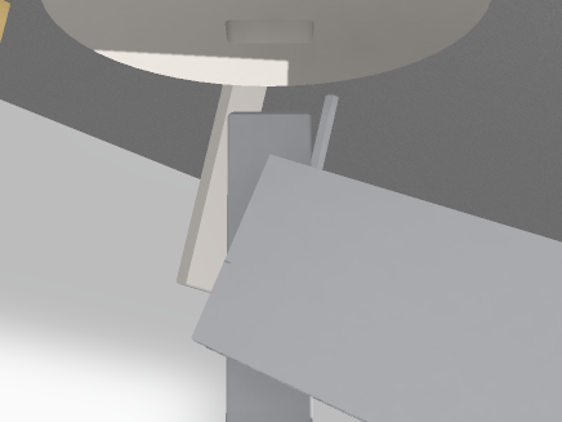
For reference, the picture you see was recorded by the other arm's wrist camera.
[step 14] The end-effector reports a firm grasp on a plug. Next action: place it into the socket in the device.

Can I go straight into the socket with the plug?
Yes. It's lined up and straight, so push it straight in.
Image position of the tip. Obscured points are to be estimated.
(269, 118)
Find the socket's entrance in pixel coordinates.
(269, 31)
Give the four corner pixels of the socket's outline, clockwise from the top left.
(224, 19), (314, 19), (312, 43), (227, 43)
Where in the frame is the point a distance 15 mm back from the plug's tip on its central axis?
(269, 293)
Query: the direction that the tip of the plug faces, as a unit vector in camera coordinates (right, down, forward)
[0.00, -0.99, 0.10]
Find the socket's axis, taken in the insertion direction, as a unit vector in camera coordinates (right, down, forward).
[0.00, -0.99, 0.10]
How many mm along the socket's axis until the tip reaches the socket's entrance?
7.7 mm
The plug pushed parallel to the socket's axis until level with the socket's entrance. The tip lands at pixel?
(269, 31)
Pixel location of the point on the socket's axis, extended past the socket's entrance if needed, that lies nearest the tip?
(269, 118)
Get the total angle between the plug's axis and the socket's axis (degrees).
0°
